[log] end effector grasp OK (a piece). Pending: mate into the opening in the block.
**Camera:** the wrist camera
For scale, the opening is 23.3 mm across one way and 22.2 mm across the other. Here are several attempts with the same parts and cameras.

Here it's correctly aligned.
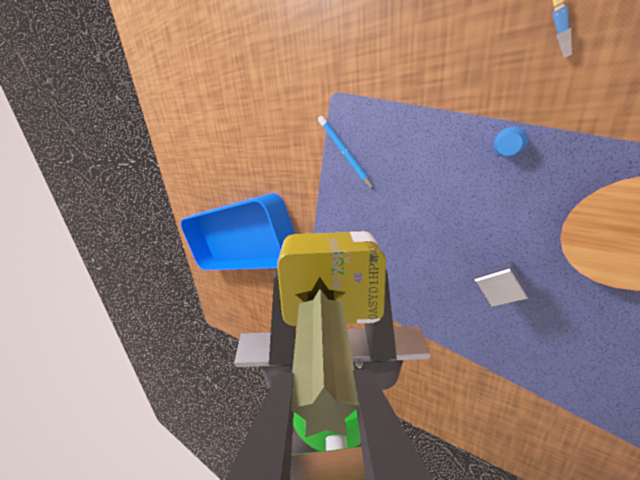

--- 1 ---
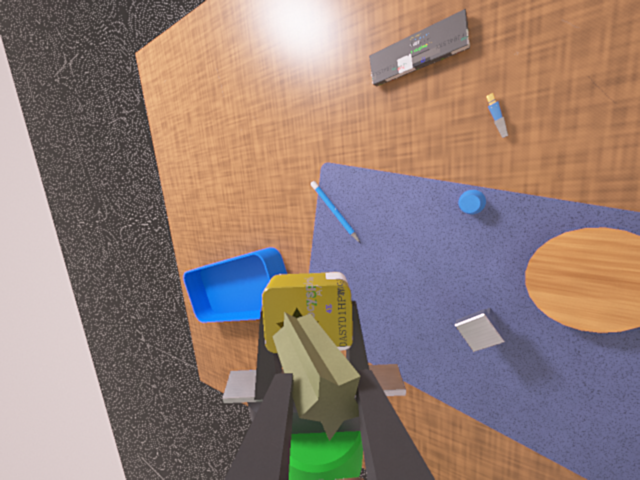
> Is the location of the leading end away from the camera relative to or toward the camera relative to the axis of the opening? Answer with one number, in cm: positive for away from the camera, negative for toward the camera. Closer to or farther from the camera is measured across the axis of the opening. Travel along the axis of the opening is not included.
-1.17
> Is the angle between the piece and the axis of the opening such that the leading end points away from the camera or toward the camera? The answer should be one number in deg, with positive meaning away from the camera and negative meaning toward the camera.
5
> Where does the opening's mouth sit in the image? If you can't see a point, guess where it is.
(297, 329)
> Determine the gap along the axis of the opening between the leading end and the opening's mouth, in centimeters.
2.74 cm

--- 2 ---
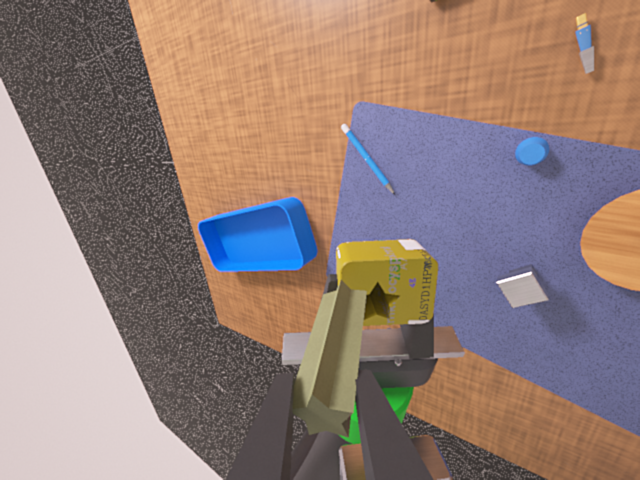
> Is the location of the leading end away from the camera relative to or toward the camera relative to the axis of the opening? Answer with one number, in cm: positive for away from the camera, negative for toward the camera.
-1.85
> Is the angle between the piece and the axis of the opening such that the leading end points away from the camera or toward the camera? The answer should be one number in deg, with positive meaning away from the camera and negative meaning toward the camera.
-4
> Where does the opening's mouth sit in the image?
(377, 303)
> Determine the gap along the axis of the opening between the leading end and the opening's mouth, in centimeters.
1.85 cm

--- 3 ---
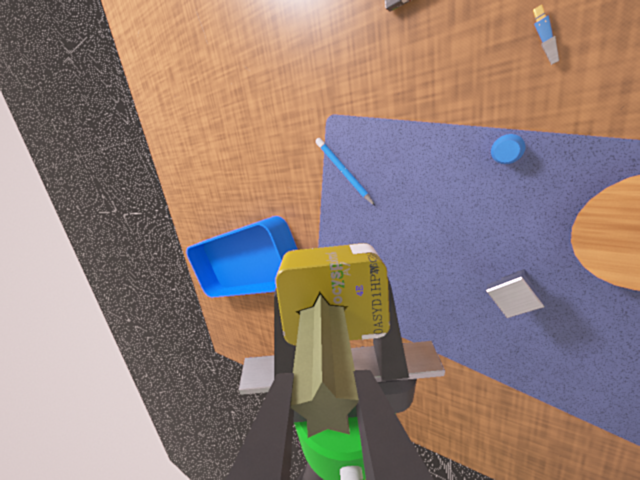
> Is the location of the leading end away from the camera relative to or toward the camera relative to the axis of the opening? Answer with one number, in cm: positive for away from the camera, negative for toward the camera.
-0.07
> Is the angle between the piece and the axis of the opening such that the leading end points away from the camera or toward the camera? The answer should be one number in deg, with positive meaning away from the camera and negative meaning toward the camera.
0
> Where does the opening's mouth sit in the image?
(322, 316)
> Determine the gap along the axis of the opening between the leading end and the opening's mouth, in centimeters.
0.02 cm

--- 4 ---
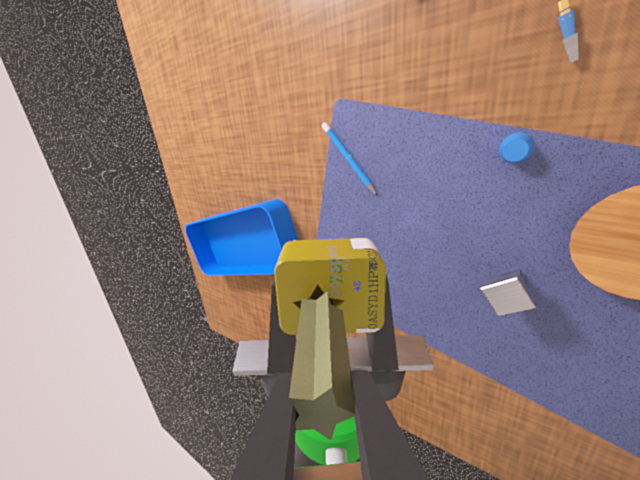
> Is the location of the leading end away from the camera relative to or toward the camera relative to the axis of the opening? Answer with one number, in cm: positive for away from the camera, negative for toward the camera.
-0.08
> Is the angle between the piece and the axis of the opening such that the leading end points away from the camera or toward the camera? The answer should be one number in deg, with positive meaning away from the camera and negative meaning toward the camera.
0
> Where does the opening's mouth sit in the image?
(318, 308)
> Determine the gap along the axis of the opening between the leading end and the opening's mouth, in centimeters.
0.27 cm

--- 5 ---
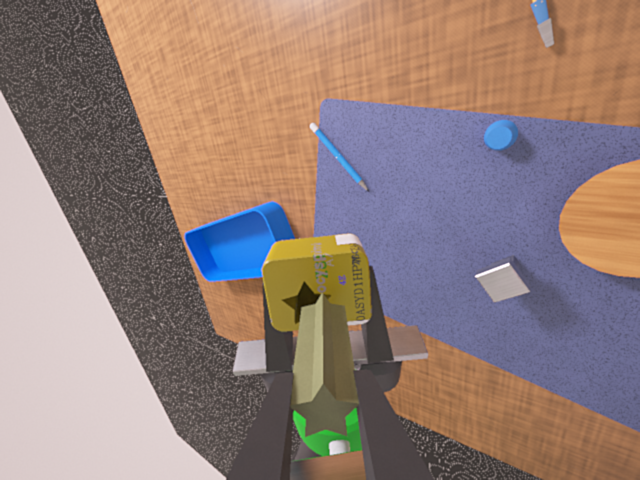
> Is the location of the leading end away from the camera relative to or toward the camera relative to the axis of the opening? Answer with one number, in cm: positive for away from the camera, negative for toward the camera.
-0.04
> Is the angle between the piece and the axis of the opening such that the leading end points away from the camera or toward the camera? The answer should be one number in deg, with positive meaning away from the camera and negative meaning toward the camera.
2
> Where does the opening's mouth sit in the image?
(307, 304)
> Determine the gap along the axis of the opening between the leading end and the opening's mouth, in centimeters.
0.73 cm

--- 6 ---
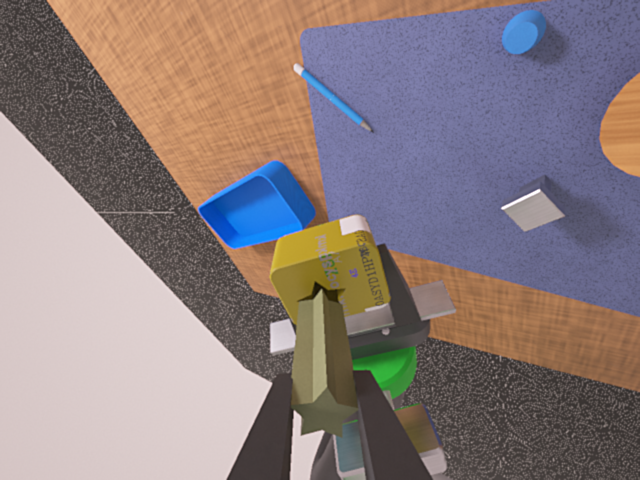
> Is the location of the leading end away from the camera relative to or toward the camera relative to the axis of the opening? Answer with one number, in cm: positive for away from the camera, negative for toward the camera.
-0.09
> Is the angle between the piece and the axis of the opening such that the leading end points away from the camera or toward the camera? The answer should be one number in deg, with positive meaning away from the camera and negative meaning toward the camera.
12
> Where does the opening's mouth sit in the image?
(323, 300)
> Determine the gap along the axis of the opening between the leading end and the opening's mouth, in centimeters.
0.59 cm

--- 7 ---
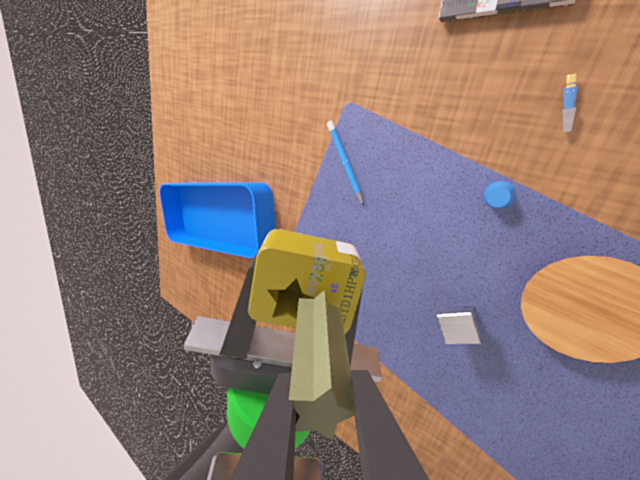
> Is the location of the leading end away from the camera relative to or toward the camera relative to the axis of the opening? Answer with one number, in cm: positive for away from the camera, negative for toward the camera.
0.07
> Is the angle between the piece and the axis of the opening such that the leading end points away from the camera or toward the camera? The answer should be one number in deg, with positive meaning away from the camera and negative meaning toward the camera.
0
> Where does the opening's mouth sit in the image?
(291, 302)
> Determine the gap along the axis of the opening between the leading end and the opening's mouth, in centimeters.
0.40 cm
